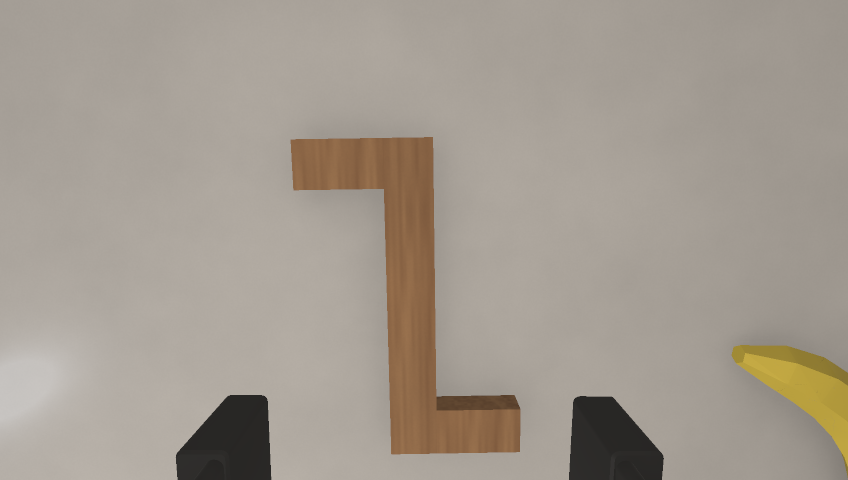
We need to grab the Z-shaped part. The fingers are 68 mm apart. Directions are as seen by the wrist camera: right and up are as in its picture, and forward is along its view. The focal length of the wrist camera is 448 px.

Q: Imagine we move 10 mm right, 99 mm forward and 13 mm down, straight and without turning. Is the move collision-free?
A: Yes.

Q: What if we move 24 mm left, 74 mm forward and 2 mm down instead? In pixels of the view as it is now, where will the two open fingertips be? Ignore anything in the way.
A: (272, 359) and (446, 359)

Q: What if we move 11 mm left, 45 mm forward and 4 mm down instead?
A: (284, 391) and (492, 391)

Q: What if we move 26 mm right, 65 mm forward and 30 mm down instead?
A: (401, 441) and (584, 442)

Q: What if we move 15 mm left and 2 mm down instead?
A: (204, 449) and (505, 450)
